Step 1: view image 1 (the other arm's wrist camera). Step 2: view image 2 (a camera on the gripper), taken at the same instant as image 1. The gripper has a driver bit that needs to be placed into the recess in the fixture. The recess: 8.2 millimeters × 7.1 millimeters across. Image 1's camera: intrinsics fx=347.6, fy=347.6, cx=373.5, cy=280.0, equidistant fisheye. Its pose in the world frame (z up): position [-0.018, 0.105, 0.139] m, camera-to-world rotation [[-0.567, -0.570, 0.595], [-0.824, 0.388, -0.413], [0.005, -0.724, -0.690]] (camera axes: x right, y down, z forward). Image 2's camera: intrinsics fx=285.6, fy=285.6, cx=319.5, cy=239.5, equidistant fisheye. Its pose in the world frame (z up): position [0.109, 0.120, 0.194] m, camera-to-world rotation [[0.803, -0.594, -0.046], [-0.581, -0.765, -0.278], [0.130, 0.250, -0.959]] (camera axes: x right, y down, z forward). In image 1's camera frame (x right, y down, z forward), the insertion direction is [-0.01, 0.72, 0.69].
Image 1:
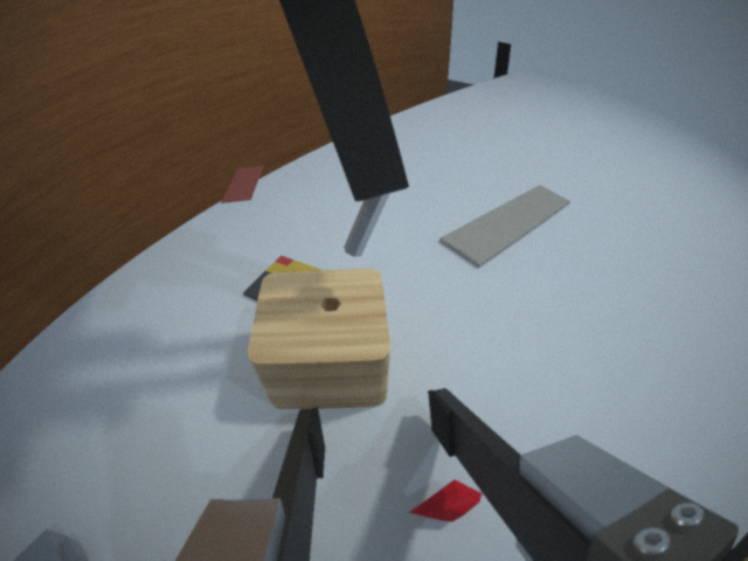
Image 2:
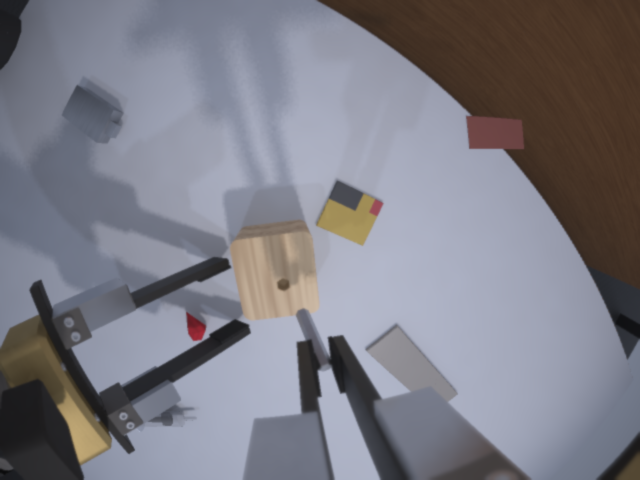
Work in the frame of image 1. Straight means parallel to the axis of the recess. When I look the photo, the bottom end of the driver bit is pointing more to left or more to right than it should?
left
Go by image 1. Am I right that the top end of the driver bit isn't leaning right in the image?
No
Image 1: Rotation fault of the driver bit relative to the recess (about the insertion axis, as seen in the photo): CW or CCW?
CW
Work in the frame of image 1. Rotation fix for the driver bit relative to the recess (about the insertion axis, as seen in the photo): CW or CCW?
CCW
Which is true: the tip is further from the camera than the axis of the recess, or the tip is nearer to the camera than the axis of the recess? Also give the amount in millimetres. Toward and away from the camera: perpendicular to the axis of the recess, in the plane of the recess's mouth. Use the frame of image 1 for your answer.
8.0 mm further
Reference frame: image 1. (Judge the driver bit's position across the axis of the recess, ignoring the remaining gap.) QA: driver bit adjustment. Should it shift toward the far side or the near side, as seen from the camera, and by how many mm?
Near side, 8.0 mm
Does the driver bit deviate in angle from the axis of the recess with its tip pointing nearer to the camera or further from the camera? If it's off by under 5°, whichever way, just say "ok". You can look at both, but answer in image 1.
Nearer
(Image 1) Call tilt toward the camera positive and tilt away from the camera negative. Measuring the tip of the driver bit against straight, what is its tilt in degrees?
+11°
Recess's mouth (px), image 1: (330, 303)
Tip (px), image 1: (352, 252)
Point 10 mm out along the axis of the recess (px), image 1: (328, 285)
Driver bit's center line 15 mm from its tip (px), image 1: (367, 218)
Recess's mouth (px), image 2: (283, 284)
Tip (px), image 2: (301, 312)
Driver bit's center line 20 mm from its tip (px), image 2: (314, 341)
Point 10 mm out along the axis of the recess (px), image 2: (283, 291)
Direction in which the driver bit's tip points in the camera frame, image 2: [-0.35, -0.59, 0.73]
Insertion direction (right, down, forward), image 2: [-0.13, -0.25, 0.96]
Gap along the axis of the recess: 18.7 mm
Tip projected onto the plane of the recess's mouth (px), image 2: (299, 297)
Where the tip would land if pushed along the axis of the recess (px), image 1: (353, 287)
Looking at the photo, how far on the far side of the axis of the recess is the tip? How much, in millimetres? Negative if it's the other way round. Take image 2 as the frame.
9.1
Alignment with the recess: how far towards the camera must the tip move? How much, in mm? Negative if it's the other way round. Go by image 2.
9.1
